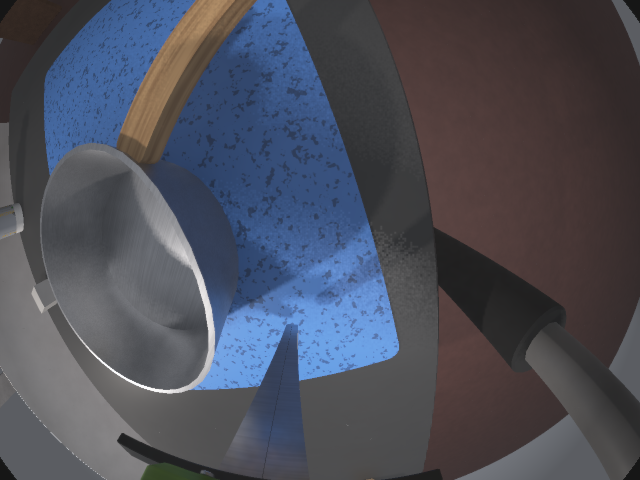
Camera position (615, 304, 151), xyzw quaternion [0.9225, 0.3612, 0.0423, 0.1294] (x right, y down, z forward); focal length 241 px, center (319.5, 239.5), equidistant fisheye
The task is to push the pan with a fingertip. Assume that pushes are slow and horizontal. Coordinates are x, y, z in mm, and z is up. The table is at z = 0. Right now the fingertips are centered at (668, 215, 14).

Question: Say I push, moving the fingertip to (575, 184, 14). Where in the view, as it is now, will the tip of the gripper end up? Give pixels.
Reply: (170, 269)

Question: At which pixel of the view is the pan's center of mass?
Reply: (139, 258)

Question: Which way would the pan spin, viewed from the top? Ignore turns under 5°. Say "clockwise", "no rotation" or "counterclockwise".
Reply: no rotation

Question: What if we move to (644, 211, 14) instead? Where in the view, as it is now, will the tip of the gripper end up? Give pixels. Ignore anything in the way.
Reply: (262, 310)

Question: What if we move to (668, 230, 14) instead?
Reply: (307, 314)

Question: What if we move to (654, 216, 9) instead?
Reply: (279, 310)

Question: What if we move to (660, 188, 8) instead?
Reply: (263, 335)
